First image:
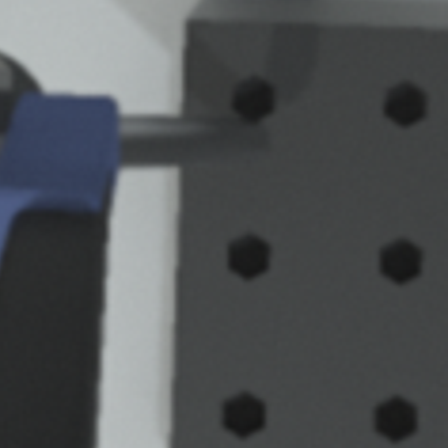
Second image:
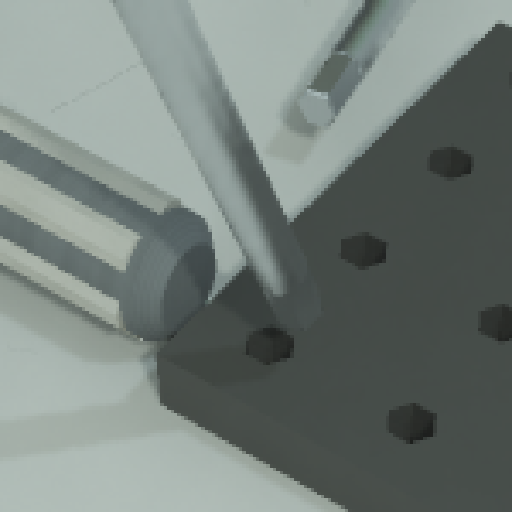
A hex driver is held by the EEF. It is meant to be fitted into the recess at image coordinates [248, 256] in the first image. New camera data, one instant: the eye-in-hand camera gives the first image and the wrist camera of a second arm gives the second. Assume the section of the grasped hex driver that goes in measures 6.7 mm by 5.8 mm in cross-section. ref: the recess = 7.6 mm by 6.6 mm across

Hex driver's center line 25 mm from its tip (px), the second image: (248, 203)

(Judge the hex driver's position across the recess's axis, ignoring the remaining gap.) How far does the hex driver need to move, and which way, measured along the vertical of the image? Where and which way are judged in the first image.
17.9 mm toward the bottom

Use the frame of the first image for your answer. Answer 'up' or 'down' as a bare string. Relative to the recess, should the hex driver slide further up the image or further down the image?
down
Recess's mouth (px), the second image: (411, 423)
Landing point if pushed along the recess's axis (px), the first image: (246, 138)
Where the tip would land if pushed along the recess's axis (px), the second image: (300, 368)

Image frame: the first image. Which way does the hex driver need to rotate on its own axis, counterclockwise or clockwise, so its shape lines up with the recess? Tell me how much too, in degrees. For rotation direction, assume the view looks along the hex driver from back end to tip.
12° clockwise

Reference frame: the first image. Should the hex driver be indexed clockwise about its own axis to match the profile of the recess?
Yes
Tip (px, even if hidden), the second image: (300, 309)
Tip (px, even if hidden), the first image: (251, 141)

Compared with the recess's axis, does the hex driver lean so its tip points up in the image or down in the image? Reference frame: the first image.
Down

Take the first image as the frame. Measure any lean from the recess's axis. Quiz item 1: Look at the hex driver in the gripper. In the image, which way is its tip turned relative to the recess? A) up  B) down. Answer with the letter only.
B
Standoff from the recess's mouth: 10.5 mm
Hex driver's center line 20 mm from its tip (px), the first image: (204, 141)
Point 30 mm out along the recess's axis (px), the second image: (427, 244)
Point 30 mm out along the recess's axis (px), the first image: (265, 282)

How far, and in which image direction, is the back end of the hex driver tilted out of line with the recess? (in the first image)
23° to the left

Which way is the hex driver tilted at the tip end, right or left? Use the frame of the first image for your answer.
Right
